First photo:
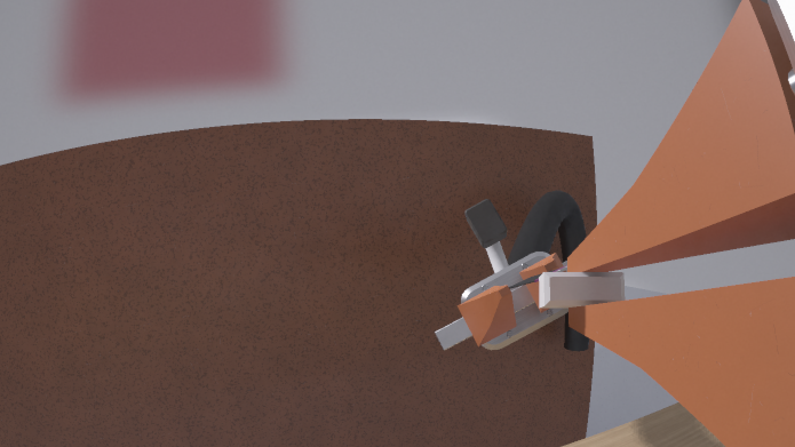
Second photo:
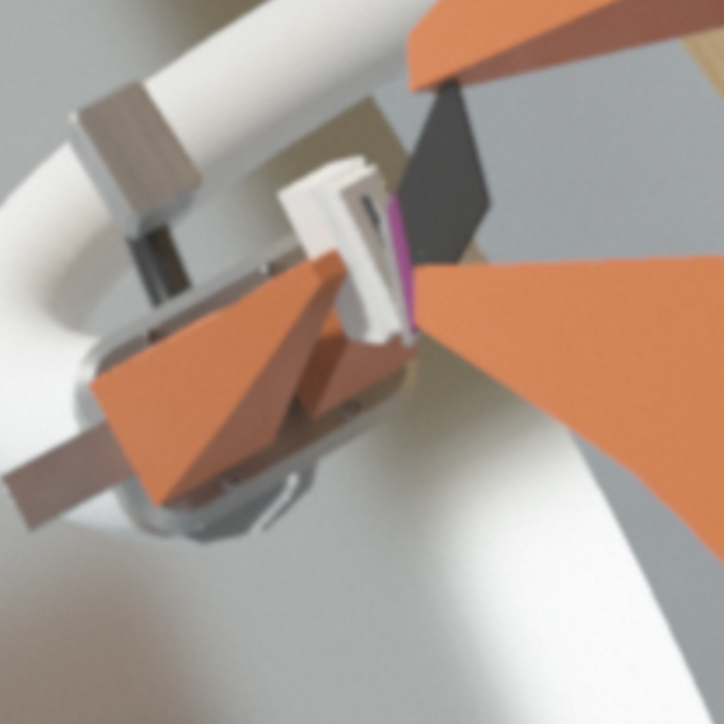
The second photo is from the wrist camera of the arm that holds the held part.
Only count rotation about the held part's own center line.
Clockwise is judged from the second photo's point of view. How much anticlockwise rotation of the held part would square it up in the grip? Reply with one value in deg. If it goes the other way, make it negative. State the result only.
-6
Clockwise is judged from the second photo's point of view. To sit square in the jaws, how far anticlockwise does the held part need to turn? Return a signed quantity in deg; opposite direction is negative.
-6
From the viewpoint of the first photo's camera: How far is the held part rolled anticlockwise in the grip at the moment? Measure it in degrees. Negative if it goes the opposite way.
-6
